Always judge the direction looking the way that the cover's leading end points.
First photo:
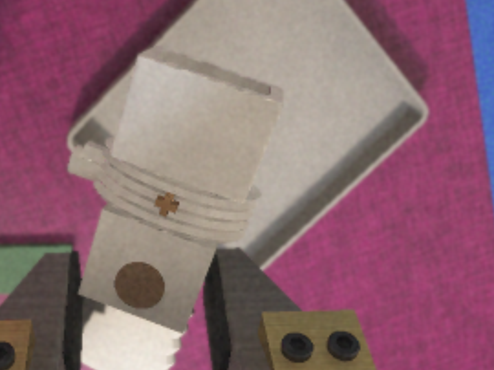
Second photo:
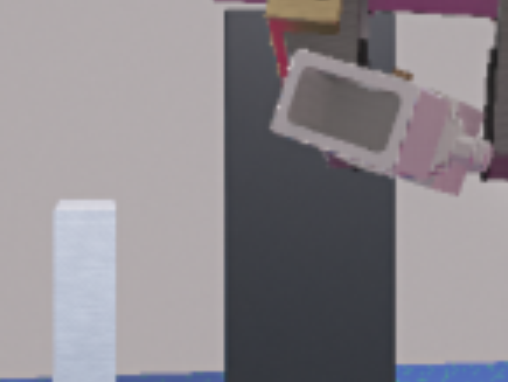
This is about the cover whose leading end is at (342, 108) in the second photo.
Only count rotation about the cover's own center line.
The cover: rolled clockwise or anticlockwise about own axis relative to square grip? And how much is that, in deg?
15 degrees anticlockwise
